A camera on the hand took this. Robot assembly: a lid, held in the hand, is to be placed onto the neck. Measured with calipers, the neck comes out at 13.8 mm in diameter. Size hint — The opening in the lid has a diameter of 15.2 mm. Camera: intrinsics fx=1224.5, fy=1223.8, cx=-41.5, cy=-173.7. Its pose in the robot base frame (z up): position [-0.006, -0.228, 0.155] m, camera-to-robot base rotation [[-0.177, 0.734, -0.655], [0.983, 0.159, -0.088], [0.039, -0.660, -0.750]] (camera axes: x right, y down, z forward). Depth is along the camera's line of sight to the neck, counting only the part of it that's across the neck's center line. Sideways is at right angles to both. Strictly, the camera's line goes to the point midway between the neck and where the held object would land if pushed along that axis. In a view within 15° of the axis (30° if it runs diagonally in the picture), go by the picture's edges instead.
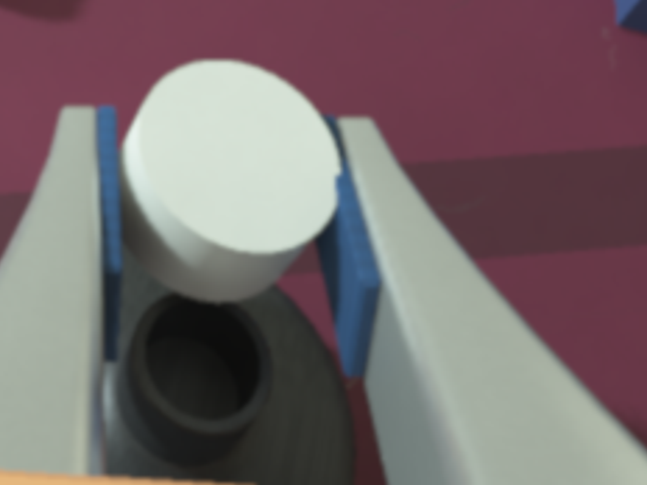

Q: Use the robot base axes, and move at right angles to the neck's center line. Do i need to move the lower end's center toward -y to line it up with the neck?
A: No
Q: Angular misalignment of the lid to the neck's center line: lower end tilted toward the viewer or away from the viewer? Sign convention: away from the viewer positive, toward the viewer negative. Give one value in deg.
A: -3
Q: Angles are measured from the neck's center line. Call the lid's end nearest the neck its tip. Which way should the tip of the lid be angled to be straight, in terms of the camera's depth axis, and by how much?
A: Away from the camera, 3°
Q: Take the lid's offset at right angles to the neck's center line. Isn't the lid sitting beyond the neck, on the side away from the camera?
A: Yes
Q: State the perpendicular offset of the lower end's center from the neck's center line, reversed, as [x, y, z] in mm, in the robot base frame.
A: [14.1, 1.3, 0.0]
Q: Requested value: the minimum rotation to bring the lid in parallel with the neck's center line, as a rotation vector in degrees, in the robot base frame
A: [5, 1, 0]
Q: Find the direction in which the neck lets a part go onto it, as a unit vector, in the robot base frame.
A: [0.00, 0.00, -1.00]
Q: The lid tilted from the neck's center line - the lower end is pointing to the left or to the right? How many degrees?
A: 5° left
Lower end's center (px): (202, 206)
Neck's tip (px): (202, 358)
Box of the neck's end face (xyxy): [132, 287, 273, 435]
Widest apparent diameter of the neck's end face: 155 px
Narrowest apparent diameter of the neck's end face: 133 px
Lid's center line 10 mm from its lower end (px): (231, 162)
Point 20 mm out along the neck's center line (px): (247, 280)
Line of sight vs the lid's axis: 30°
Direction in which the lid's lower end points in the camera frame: [-0.13, 0.66, 0.74]
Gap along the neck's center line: 3.1 mm
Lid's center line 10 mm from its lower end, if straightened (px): (221, 162)
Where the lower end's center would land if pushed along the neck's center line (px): (196, 219)
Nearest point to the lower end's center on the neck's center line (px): (208, 347)
